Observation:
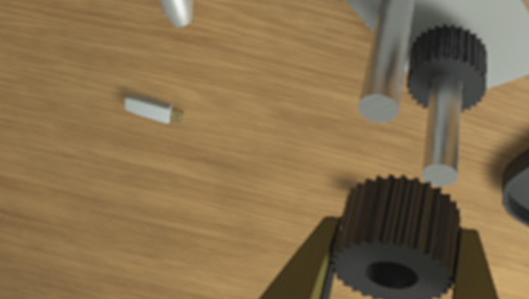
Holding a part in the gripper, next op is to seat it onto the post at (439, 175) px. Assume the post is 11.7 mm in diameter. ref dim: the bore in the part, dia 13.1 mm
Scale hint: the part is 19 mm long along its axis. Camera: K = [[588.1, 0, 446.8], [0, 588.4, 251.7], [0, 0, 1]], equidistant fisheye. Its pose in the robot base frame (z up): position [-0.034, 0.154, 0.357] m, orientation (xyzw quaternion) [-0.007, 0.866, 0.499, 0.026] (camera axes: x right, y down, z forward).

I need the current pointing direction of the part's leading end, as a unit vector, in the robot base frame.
[-0.06, 0.04, -1.00]
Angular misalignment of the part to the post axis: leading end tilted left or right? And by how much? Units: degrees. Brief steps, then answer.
Leading end at x=403, y=211
10 mm back along its center line: x=397, y=244
If it were straight, that would be at x=399, y=245
The difference has a component of 2.4 px left
At about 4.06 px/mm, that's 2.4 / 4.06 = 0.6 mm
Its back end leans asin(0.6 / 10) = 3° that way, so its leading end points right
=> 3 deg right
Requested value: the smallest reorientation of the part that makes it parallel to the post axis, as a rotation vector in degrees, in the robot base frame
[-2, -3, 0]
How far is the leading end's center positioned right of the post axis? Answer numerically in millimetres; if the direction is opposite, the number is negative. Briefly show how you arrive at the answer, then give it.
Leading end at x=403, y=211, post at x=439, y=175
Gap along the axis ≈ 33.2 mm
Pushed straight on, it lands at x=414, y=116
Its miss has a component of 30.9 px left
Scale that way ≈ 3.27 px/mm
Offset = 30.9 / 3.27 = 9.4 mm
=> -9.4
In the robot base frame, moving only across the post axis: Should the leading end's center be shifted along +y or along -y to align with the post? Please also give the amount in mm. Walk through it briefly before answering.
Move right ≈ 9.5 mm, along [-0.99, 0.10, 0.00]
Move farther from the camera ≈ 26.9 mm, along [0.10, 0.99, 0.00]
y: 9.5 × 0.1 + 26.9 × 0.99 = 27.6 mm
=> 27.6 mm +y
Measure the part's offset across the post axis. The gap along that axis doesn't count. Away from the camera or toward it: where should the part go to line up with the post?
Away from it
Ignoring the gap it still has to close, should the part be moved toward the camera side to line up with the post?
No
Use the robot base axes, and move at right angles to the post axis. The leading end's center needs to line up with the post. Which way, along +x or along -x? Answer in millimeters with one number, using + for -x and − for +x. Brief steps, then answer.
Move right ≈ 9.5 mm, along [-0.99, 0.10, 0.00]
Move farther from the camera ≈ 26.9 mm, along [0.10, 0.99, 0.00]
x: 9.5 × -0.99 + 26.9 × 0.1 = -6.7 mm
=> 6.7
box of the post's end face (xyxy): [421, 164, 457, 186]
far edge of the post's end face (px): x=438, y=186
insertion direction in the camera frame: [0.05, -0.86, 0.50]
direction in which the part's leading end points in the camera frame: [0.11, -0.84, 0.53]
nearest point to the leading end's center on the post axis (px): x=433, y=265
